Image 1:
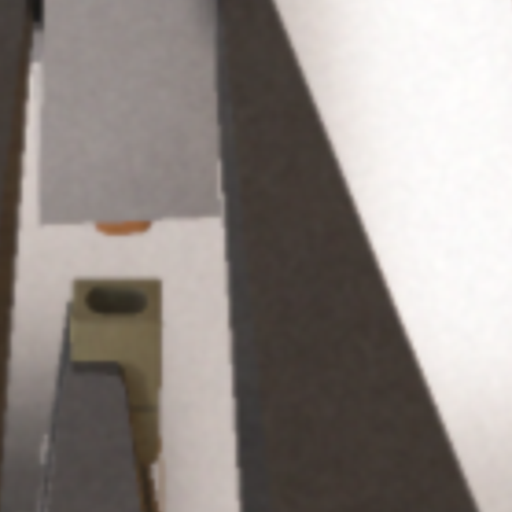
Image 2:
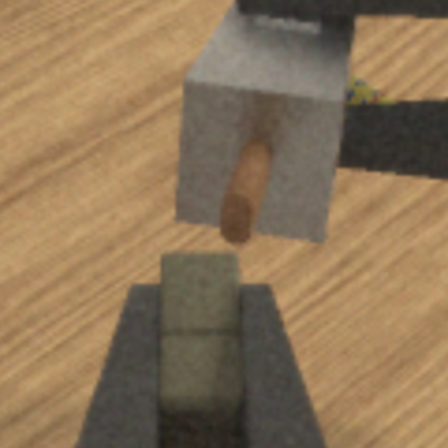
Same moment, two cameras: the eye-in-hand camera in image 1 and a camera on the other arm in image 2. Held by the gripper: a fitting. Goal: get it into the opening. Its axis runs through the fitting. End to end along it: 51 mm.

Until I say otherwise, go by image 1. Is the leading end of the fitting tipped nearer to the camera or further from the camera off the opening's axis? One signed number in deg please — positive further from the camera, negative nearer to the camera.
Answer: 11

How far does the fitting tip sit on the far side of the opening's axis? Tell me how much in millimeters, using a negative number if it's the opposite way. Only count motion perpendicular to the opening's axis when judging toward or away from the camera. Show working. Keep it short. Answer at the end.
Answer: Image 1: leading end at (123, 222), opening at (117, 299)
Image 2: leading end at (236, 219), opening at (200, 296)
Let g be the gap along the axis, d the offset away from image 1's camera, and s the offset to the right in image 1
s ≈ 0.6 mm
In image 1 it looks 7.8 mm out along the axis: 0.68 g + 0.74 d = 7.8
In image 2 it looks 3.7 mm across the axis (right is positive): -1.0 d = 3.7
Solving: g = 15.5 mm, d = -3.7 mm
Final answer: -3.7

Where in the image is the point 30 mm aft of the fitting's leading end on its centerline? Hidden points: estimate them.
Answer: (124, 33)

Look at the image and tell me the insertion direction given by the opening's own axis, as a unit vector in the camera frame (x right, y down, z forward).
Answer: [0.01, 0.83, 0.56]

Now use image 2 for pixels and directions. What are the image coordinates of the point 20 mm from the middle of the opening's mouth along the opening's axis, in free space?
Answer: (199, 193)

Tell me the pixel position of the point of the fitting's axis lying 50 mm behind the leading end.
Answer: (303, 25)

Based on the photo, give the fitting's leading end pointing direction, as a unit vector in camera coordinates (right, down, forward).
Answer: [-0.20, 0.51, -0.84]

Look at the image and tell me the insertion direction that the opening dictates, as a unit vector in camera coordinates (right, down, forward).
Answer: [-0.02, 0.52, -0.86]

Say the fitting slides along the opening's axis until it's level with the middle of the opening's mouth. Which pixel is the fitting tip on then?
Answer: (239, 301)

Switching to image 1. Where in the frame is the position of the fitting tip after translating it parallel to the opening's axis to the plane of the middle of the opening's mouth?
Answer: (122, 325)
